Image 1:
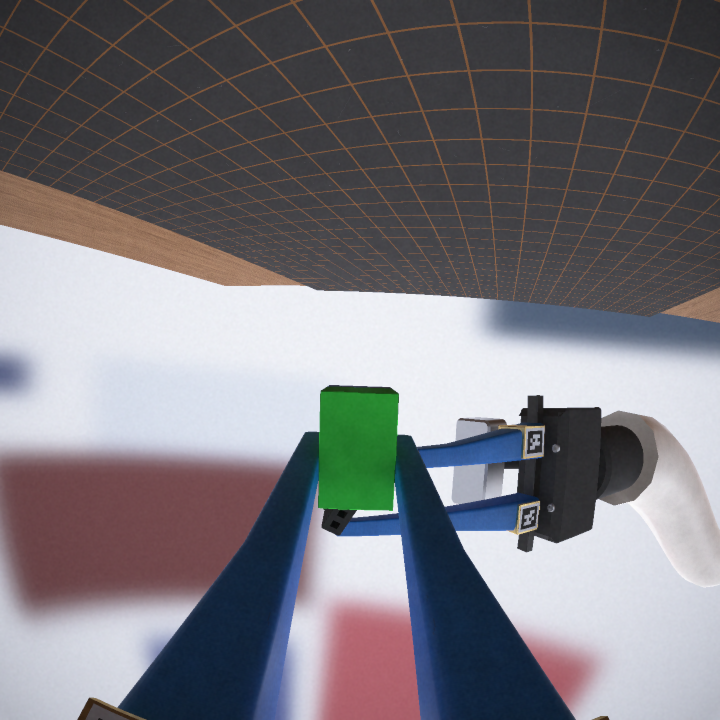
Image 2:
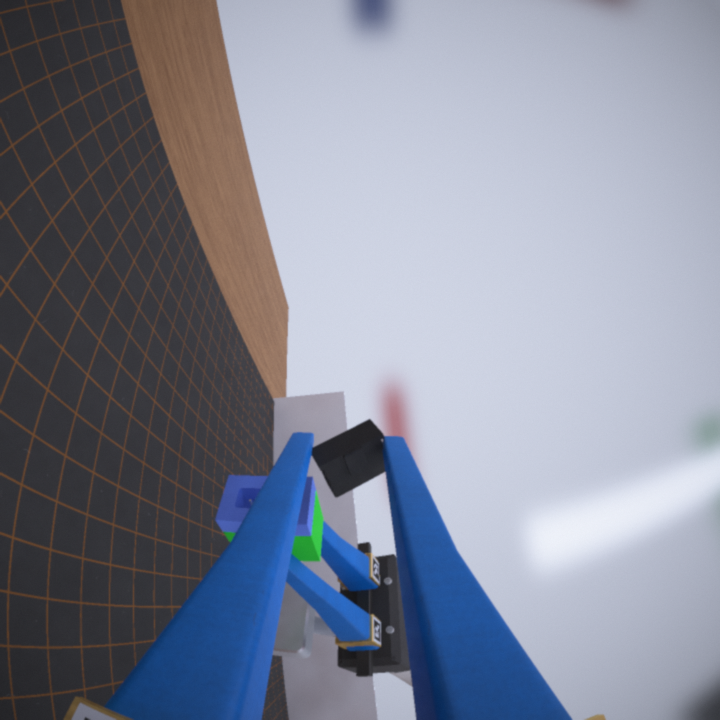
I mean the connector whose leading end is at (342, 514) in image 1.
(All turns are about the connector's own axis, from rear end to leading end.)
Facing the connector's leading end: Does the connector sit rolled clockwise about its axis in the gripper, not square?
yes
